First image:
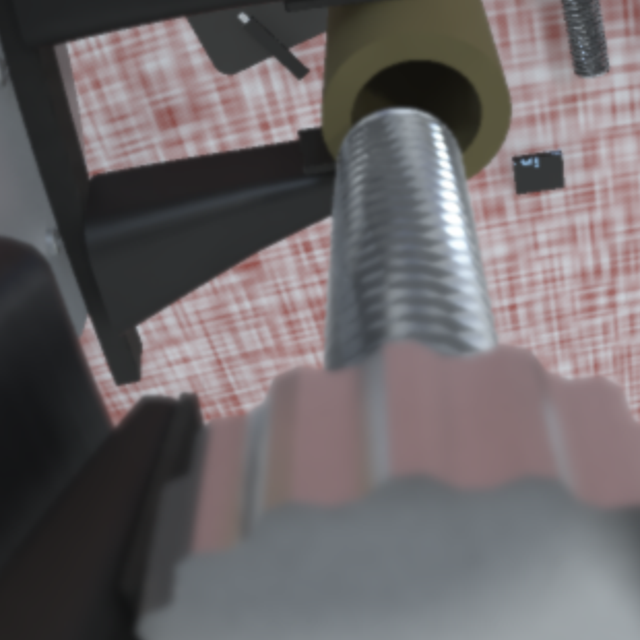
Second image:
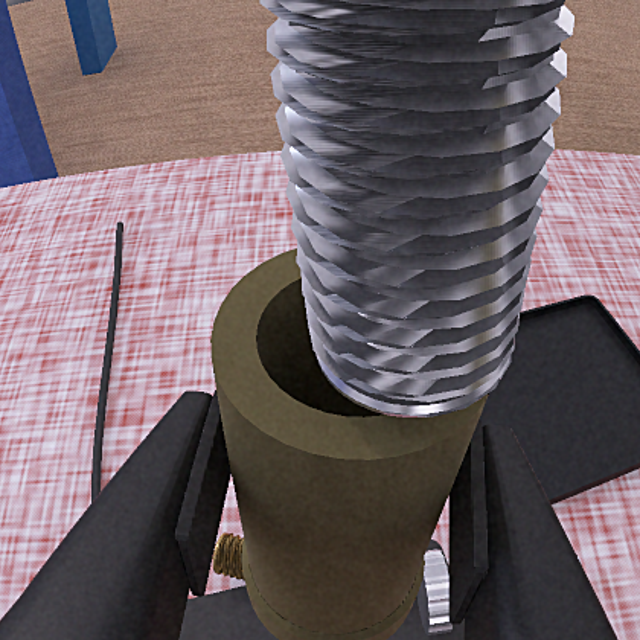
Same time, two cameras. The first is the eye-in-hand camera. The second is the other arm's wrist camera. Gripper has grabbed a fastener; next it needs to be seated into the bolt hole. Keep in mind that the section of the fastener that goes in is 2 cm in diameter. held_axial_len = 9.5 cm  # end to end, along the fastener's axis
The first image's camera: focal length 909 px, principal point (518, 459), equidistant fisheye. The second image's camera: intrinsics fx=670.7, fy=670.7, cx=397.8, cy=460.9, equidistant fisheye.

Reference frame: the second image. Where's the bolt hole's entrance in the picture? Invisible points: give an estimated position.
(355, 335)

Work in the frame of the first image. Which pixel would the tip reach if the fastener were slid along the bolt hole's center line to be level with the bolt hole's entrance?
(397, 148)

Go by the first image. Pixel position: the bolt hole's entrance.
(416, 117)

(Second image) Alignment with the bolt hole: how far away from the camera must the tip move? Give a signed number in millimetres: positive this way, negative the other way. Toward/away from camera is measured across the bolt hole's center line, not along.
3.0

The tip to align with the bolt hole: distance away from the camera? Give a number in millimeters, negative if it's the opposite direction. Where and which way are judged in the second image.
3.0

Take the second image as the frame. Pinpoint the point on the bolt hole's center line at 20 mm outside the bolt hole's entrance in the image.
(373, 179)

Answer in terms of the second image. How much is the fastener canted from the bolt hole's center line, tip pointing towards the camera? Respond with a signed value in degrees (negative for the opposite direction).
-1.0

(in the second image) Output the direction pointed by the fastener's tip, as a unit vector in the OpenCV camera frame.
[0.01, 0.51, 0.86]

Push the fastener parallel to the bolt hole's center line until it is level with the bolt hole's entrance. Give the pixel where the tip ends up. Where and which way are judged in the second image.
(407, 365)

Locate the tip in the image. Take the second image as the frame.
(413, 339)

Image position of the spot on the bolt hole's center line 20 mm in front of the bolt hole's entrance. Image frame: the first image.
(424, 185)

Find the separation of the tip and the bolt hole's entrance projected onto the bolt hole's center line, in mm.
4.1

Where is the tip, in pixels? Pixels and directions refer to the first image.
(398, 161)

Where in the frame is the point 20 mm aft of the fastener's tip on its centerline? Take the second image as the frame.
(416, 170)

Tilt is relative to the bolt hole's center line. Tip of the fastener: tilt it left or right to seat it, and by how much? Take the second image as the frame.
Left by 7.2°

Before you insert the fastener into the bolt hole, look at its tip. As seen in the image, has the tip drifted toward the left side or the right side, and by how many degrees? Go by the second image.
The right side, 7.2 degrees

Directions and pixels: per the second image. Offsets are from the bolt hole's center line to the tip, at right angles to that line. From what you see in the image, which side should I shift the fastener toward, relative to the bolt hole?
The left

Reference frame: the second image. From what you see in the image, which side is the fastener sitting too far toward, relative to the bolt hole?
The right

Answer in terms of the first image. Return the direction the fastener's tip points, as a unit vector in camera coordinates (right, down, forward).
[-0.14, -0.69, 0.71]

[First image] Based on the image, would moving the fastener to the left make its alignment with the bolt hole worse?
Yes

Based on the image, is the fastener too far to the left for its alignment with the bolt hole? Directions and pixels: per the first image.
Yes
